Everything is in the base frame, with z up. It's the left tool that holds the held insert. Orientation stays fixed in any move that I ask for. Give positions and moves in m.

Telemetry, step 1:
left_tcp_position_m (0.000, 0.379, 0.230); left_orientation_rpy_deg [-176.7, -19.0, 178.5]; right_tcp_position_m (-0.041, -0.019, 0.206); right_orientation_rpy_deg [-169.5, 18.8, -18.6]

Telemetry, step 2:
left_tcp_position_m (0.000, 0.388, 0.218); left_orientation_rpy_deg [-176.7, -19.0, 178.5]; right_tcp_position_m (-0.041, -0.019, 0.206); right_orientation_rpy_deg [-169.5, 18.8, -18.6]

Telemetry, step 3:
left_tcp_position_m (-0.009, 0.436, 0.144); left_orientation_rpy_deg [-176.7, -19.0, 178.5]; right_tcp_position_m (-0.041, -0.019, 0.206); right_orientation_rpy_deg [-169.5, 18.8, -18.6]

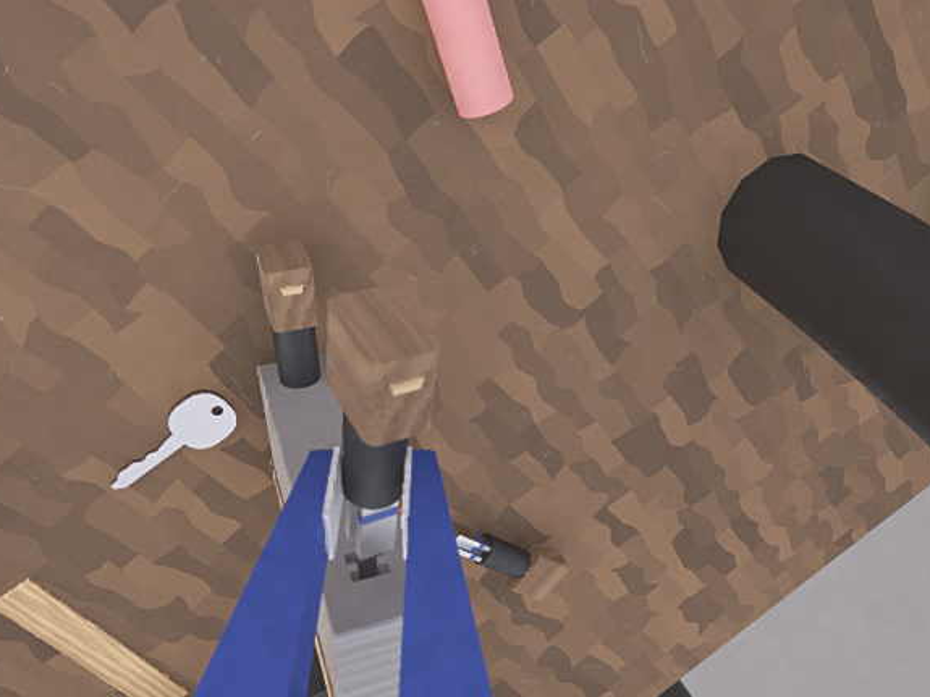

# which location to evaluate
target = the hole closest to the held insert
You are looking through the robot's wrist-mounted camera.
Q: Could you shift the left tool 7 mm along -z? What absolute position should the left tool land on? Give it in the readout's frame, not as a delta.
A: (-0.009, 0.436, 0.137)
